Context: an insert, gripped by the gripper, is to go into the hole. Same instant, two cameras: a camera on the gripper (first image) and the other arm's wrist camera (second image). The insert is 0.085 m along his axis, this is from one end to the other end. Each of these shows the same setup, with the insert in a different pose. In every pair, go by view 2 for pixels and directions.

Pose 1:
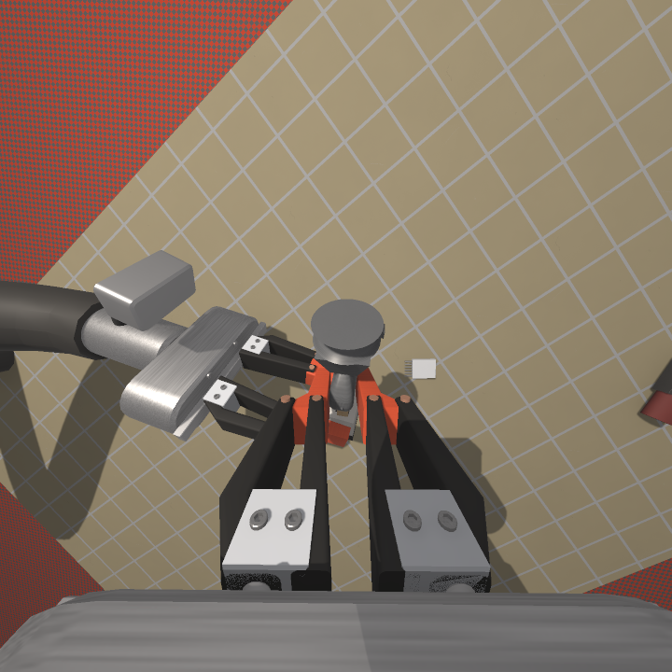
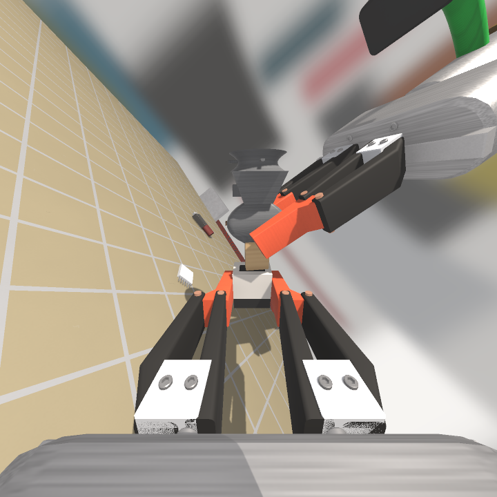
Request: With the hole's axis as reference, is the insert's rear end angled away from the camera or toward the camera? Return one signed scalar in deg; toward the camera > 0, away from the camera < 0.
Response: -0.7
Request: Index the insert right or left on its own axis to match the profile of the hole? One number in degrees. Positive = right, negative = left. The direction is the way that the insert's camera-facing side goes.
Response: -6.4
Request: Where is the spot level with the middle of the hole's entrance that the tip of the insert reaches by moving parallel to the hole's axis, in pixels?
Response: (256, 267)
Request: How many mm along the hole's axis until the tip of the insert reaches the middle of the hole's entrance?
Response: 0.3 mm

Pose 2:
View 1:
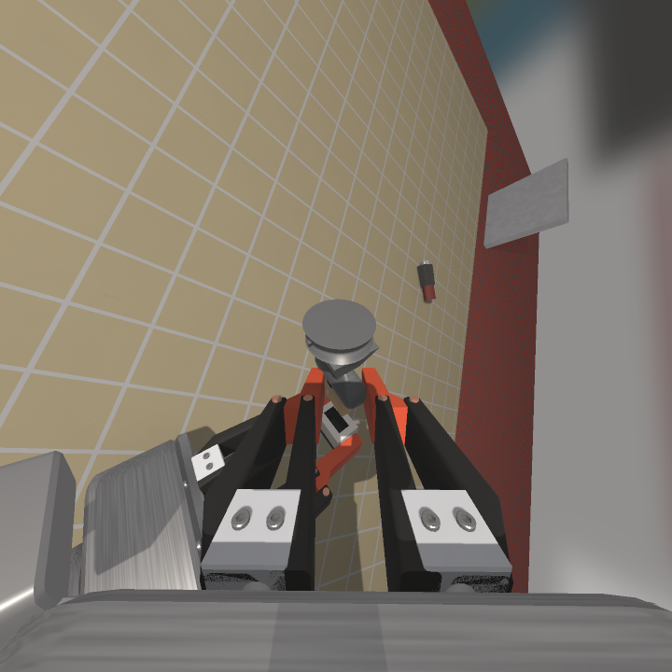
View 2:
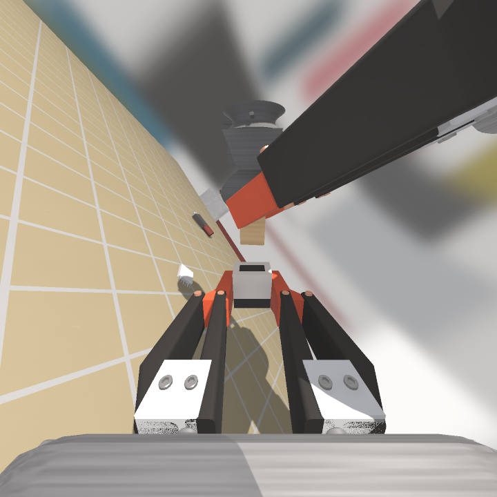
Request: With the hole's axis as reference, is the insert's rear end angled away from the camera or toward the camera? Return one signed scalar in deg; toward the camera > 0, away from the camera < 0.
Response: 0.0
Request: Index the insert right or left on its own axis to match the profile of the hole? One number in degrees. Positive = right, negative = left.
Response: 5.6
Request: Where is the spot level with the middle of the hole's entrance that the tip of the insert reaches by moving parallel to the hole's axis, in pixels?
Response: (252, 266)
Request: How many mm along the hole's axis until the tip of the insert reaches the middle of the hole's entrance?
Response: 21.6 mm

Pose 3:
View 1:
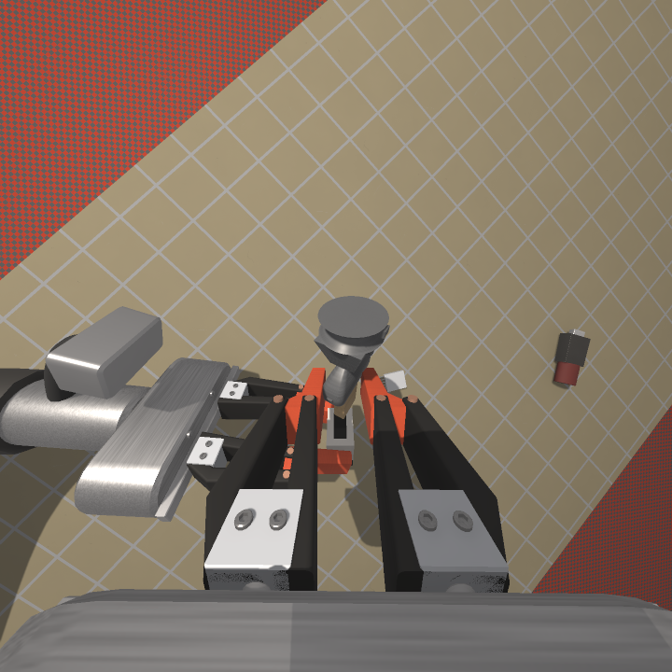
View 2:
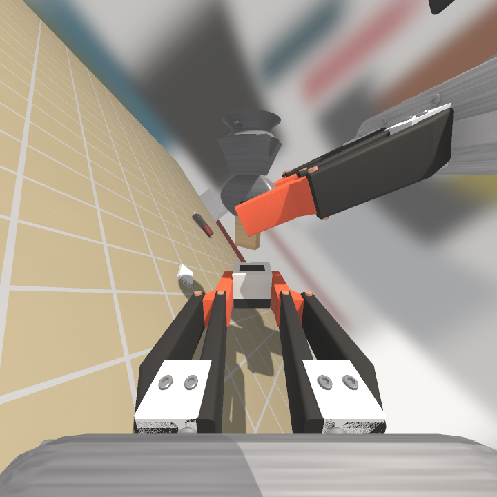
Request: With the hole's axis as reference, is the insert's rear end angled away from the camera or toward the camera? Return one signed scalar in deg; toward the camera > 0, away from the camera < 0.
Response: -2.1
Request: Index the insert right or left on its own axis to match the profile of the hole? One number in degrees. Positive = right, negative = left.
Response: 29.2
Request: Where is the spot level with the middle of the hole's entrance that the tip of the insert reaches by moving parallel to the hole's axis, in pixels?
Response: (247, 265)
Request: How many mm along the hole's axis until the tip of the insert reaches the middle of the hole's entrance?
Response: 18.5 mm
